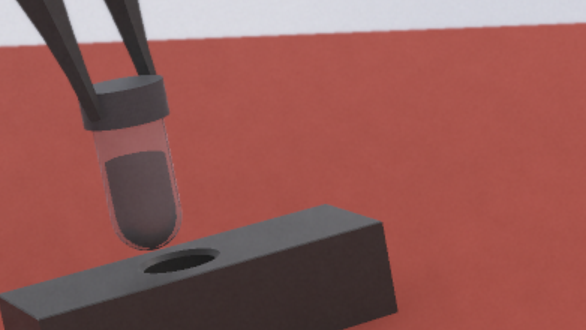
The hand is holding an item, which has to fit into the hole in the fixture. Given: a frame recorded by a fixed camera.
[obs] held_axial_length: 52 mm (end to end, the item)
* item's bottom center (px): (153, 248)
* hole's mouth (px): (178, 260)
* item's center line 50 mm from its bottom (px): (120, 89)
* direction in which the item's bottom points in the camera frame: [0.14, 0.96, 0.24]
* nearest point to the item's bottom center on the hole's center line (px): (175, 243)
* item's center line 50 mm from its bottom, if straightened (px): (120, 89)
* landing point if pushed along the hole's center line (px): (156, 266)

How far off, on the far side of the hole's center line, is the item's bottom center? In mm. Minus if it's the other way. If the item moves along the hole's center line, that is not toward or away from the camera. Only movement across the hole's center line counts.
-1.3

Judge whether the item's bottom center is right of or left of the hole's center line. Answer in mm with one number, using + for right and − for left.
-6.8

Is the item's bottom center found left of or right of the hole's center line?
left
